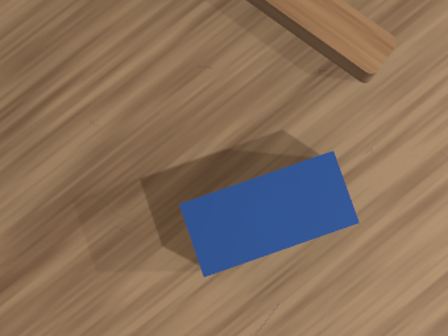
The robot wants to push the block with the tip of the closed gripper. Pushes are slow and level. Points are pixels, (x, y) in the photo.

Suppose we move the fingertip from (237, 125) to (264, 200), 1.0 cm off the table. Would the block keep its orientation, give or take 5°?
Yes
